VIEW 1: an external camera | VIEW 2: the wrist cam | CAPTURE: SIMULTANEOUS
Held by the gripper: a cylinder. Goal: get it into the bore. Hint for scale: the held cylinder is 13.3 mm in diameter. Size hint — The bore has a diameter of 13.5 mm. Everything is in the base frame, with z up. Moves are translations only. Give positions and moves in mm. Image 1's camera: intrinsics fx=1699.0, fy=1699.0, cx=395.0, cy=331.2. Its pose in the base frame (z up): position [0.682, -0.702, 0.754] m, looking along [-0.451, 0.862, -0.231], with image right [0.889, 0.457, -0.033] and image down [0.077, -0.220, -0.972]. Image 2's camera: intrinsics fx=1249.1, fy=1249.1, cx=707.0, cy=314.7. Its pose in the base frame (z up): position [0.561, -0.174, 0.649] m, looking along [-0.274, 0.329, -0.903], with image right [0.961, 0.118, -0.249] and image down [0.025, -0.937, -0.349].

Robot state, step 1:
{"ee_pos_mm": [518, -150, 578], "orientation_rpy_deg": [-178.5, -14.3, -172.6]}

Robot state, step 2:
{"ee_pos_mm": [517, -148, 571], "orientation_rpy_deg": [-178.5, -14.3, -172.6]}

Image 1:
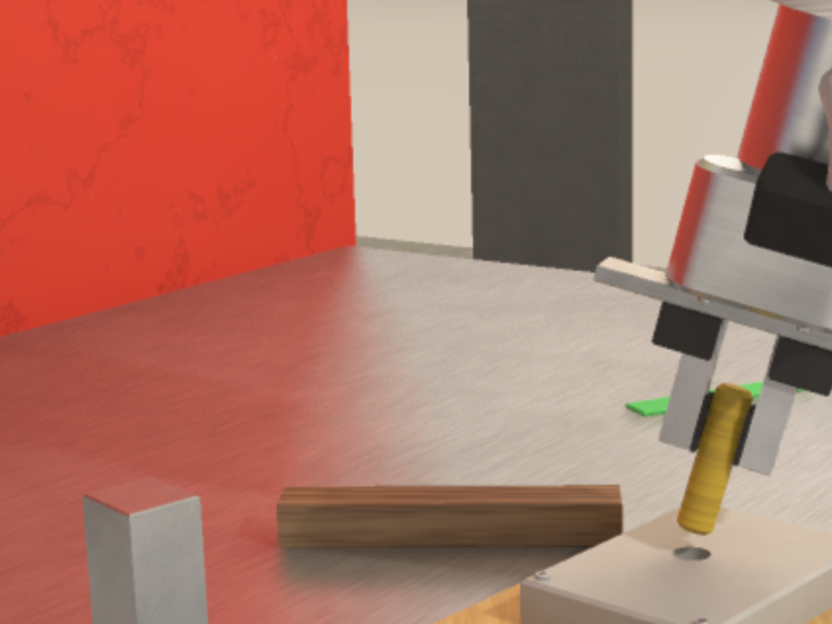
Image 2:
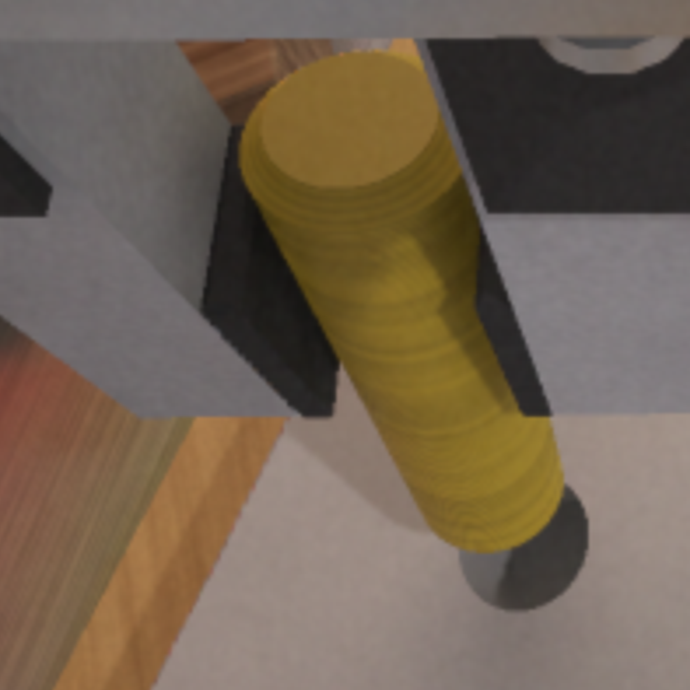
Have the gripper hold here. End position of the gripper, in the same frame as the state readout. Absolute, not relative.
[517, -148, 571]
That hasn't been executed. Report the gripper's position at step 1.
[518, -150, 578]
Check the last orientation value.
[-178.5, -14.3, -172.6]
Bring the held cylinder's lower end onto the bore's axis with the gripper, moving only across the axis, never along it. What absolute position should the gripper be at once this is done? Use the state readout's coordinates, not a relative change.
[517, -151, 571]
